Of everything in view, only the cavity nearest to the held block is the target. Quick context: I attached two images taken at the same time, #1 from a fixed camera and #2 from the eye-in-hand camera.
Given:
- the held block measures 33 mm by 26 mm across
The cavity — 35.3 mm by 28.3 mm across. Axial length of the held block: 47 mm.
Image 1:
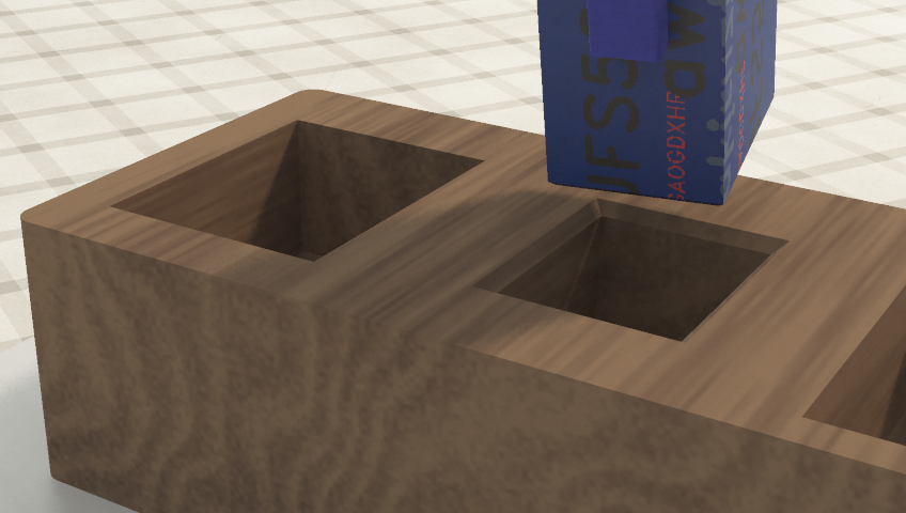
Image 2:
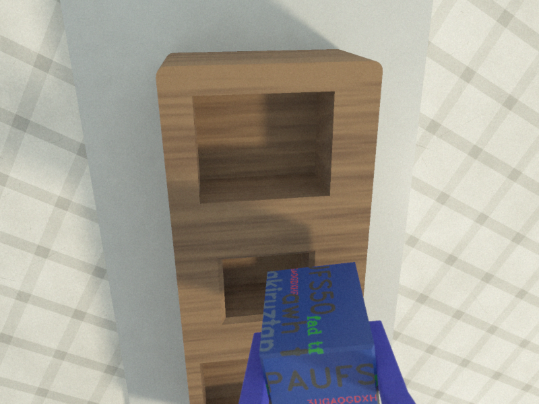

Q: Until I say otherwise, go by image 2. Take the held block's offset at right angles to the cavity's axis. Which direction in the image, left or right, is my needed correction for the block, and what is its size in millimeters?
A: Left, 17.4 mm
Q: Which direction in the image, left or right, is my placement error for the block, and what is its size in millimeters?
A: Right, 17.4 mm
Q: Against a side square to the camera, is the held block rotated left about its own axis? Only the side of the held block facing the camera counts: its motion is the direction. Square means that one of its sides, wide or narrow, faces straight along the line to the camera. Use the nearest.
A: yes
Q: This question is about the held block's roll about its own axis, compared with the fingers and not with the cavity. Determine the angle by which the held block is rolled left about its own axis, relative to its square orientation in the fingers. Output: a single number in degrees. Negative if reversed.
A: 0
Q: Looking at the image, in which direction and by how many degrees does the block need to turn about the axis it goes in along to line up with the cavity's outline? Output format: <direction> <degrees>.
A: clockwise 9
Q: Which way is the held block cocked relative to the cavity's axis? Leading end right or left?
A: right
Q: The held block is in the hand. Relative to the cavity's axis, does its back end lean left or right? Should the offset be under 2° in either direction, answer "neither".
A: left
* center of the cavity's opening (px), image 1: [636, 262]
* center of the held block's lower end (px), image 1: [664, 143]
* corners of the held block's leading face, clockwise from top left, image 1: [618, 88], [766, 104], [718, 205], [556, 184]
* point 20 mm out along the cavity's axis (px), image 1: [644, 132]
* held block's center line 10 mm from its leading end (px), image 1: [664, 84]
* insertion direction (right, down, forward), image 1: [-0.01, 0.91, 0.41]
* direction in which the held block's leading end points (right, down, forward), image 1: [0.09, 0.83, 0.55]
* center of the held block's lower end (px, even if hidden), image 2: [314, 294]
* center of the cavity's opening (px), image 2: [267, 288]
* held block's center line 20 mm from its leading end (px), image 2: [317, 327]
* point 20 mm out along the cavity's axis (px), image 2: [274, 318]
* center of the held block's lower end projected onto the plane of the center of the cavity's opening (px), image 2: [308, 276]
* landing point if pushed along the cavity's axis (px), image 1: [659, 218]
